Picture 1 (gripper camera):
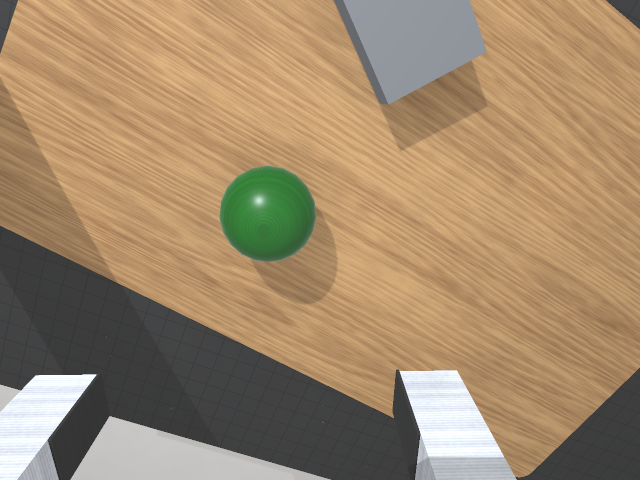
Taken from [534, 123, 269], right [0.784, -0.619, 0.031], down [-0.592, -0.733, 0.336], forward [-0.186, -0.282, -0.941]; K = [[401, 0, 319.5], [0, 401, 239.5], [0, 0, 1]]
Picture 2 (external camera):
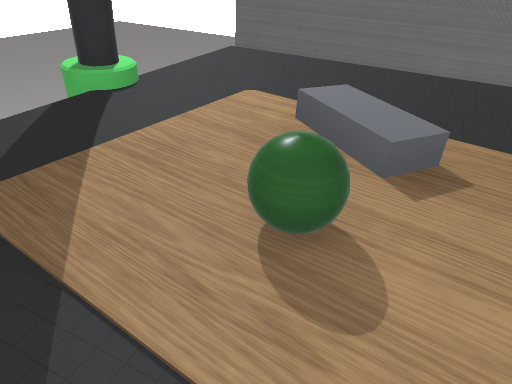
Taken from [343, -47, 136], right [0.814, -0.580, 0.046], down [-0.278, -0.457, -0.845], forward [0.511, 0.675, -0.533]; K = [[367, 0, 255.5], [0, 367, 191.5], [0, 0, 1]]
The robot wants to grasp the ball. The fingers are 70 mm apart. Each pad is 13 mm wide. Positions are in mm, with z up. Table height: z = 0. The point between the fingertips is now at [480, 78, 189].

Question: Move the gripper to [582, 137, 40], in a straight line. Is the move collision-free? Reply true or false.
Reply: true

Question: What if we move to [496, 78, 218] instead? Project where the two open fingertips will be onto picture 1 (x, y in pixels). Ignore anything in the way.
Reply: [86, 469] and [502, 461]

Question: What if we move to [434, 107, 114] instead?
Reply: [61, 285] and [229, 284]

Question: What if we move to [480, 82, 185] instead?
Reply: [100, 375] and [380, 372]

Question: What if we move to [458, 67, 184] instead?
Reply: [89, 449] and [347, 445]
